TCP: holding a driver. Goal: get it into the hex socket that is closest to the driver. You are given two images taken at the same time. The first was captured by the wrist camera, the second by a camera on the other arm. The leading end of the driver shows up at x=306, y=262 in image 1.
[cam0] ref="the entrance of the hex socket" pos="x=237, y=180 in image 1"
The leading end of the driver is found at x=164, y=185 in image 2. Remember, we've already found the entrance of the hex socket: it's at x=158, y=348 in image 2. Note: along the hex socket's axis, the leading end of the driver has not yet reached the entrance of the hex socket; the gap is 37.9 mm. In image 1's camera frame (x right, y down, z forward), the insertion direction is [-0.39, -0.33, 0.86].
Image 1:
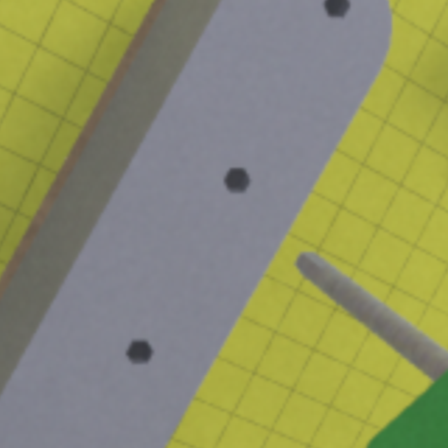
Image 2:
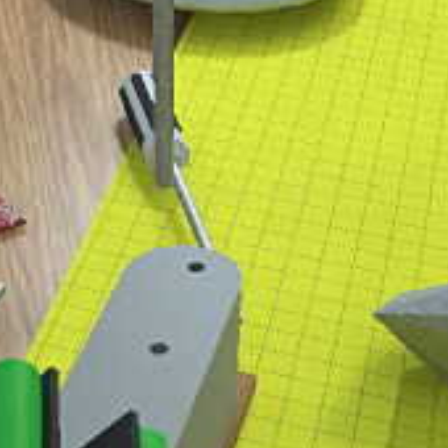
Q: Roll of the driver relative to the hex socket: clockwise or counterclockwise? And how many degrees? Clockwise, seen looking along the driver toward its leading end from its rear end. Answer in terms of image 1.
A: Hard to tell from this view: somewhere between 10° clockwise and 20° counterclockwise. A closer look or another angle would help.
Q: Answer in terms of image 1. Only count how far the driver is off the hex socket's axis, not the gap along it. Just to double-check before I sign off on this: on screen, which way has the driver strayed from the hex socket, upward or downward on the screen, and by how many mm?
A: Downward, 4 mm
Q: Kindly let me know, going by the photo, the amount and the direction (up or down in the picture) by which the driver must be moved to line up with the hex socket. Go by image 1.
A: Up, 4 mm
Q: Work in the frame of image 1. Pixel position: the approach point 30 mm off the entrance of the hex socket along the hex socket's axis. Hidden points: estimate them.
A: x=289, y=217
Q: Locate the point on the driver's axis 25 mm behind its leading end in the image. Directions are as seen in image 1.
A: x=364, y=307
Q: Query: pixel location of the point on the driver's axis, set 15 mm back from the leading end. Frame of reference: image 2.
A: x=164, y=103
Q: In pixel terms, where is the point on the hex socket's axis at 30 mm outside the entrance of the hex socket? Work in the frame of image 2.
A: x=157, y=213
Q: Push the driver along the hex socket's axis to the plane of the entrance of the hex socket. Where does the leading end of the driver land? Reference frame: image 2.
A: x=165, y=361
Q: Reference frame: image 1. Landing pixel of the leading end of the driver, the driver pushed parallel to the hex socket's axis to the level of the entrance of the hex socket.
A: x=238, y=210
